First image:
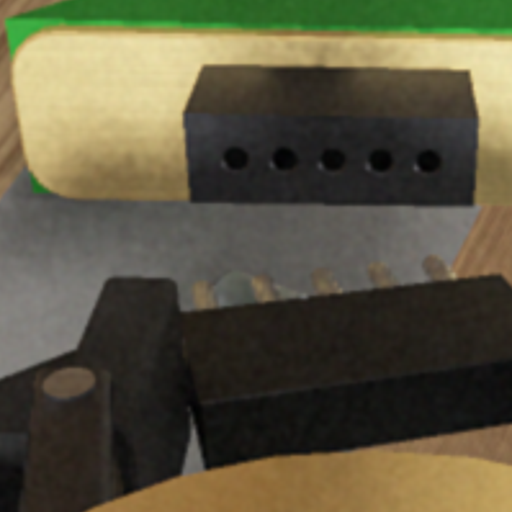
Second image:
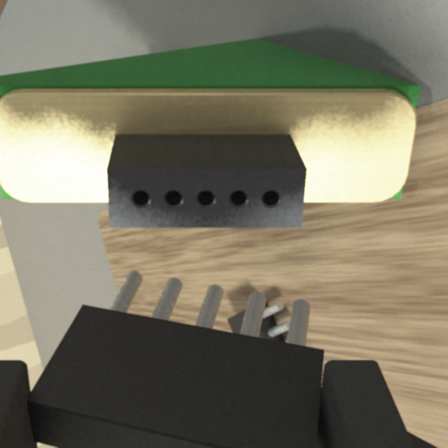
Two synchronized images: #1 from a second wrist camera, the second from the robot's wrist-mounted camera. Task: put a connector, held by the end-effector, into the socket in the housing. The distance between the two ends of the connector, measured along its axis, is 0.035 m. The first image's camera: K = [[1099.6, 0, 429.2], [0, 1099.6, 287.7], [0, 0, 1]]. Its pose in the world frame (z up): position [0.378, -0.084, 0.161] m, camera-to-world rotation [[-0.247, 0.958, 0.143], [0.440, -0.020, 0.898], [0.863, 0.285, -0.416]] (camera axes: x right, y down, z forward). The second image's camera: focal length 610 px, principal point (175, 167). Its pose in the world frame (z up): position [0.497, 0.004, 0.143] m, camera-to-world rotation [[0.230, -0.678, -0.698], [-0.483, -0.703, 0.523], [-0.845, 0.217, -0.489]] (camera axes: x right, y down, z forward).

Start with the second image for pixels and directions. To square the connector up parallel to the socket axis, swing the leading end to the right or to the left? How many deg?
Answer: 16° left
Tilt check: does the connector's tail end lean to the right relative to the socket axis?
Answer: No
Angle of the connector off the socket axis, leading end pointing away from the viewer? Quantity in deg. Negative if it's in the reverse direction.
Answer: -4
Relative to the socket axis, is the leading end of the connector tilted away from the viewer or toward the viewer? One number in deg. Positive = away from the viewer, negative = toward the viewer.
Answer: -4
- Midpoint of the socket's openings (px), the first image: (332, 161)
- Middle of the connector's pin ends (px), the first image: (321, 277)
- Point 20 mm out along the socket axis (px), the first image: (327, 217)
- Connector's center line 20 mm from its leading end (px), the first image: (357, 345)
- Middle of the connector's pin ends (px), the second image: (215, 291)
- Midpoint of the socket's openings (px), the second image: (206, 199)
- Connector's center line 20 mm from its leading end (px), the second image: (189, 371)
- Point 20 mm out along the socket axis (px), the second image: (210, 241)
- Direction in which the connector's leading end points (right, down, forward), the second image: [0.27, -0.48, 0.84]
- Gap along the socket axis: 38.0 mm
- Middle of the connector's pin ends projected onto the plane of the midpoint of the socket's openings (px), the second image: (206, 199)
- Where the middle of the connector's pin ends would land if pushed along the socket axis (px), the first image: (332, 161)
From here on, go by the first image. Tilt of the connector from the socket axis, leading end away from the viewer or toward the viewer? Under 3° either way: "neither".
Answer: Away
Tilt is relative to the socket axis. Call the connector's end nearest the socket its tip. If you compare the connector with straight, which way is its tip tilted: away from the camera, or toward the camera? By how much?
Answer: Away from the camera, 7 degrees
